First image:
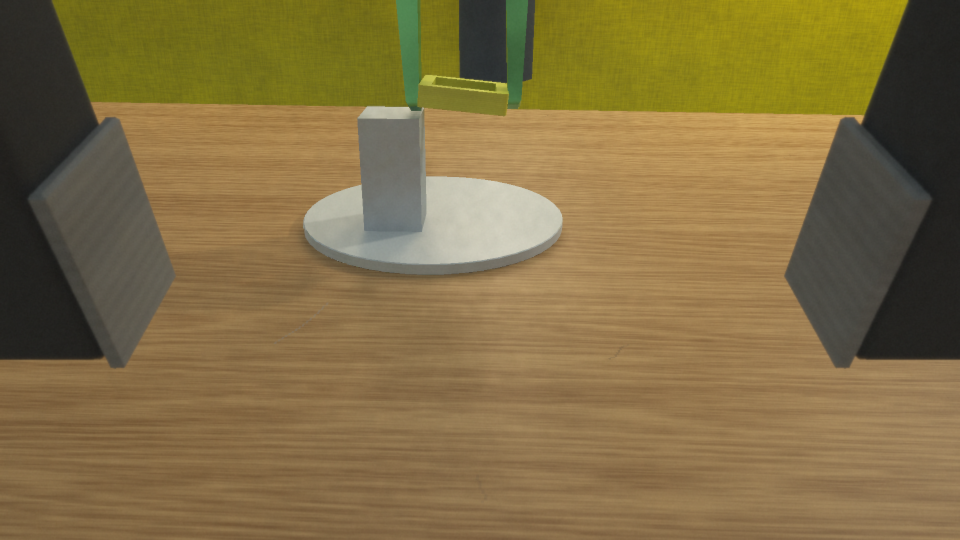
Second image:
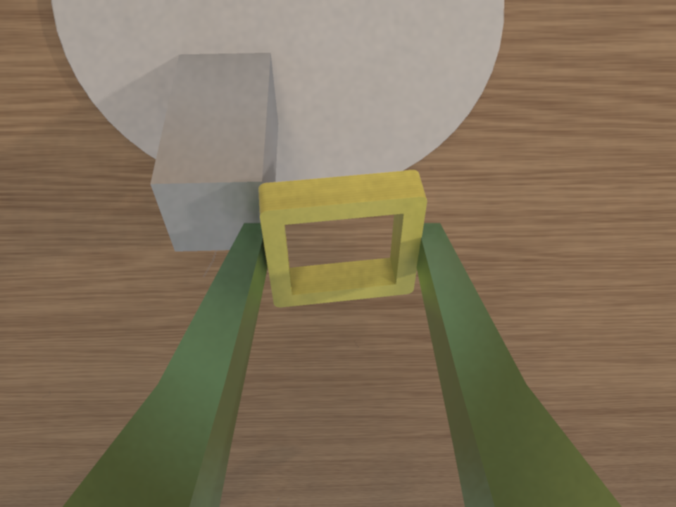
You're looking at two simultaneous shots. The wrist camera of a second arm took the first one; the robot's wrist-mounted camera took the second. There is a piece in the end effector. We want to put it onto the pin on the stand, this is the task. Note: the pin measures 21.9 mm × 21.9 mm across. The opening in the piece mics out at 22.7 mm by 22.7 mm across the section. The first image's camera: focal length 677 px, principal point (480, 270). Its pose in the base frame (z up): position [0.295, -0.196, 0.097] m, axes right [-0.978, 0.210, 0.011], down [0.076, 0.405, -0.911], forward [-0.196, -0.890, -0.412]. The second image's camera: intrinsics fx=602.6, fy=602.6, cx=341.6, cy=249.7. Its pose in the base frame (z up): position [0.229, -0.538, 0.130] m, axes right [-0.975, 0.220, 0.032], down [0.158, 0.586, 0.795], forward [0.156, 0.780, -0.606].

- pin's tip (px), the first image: (392, 112)
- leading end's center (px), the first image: (463, 105)
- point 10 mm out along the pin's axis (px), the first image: (390, 84)
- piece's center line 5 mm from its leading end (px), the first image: (464, 91)
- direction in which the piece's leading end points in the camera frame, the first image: [-0.10, 0.92, 0.38]
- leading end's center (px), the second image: (339, 229)
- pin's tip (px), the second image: (215, 218)
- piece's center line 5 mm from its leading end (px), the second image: (342, 247)
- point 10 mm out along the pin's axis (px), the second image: (210, 256)
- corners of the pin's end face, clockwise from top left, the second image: (150, 184), (262, 181), (272, 248), (175, 251)
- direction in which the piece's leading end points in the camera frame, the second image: [-0.12, -0.77, 0.63]
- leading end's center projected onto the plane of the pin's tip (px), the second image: (339, 217)
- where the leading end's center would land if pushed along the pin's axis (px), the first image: (463, 113)

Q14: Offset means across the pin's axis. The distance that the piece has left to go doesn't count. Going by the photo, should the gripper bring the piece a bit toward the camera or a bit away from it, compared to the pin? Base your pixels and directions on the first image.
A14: A bit away from the camera, 3 mm.

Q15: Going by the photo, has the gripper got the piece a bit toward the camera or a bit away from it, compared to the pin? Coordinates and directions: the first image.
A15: A bit toward the camera, 3 mm.

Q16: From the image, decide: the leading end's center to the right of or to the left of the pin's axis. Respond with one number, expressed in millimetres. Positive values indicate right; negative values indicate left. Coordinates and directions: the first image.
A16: 26

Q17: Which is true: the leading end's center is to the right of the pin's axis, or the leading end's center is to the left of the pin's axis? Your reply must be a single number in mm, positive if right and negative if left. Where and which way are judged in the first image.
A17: 26

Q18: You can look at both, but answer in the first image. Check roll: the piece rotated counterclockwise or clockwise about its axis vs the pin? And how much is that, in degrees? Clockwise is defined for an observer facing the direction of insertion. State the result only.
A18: 0°

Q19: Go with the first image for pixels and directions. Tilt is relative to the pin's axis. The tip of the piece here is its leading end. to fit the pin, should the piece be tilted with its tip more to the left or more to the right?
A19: right

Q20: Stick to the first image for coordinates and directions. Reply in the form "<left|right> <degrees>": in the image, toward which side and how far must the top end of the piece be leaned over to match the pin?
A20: left 5
